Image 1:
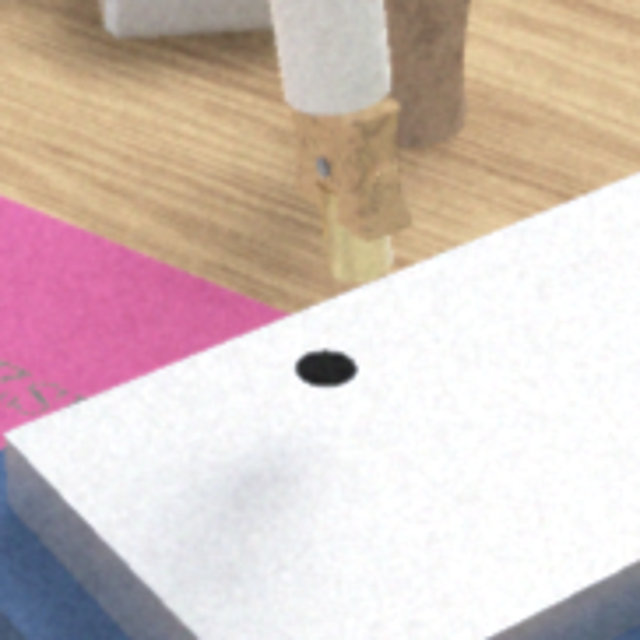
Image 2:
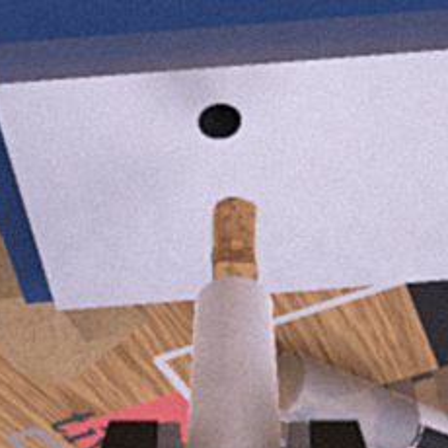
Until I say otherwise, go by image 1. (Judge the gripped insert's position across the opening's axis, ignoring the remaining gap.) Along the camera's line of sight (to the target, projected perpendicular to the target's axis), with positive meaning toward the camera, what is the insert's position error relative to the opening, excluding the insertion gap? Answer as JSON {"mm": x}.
{"mm": 3}
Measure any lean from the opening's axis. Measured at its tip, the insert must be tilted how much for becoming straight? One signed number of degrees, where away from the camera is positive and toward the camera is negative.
+4.2°
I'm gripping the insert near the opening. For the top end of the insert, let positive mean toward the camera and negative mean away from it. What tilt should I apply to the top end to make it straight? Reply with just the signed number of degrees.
4.2
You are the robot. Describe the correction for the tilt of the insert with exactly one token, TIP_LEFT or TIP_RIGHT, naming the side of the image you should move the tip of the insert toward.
TIP_LEFT
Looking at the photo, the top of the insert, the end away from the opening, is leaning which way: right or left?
left
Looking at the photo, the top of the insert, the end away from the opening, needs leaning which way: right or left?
right
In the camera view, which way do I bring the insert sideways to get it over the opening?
To the left
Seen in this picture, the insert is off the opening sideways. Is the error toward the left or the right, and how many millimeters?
Toward the right, 3 mm
